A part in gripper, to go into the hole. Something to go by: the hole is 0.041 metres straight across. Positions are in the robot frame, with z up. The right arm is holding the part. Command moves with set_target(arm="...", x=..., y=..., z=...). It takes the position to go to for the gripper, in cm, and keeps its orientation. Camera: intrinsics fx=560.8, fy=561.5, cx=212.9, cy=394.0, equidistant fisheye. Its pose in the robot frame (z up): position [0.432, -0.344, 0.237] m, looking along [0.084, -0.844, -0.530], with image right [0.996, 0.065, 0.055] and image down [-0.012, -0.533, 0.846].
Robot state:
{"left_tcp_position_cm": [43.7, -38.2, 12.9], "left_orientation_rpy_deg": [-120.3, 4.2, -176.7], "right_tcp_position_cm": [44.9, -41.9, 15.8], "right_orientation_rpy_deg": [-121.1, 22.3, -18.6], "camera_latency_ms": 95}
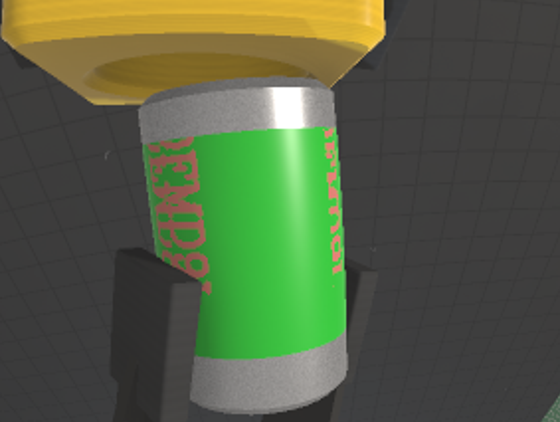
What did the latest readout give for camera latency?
95 ms
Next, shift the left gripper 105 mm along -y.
set_target(arm="left", x=43.7, y=-48.7, z=12.9)
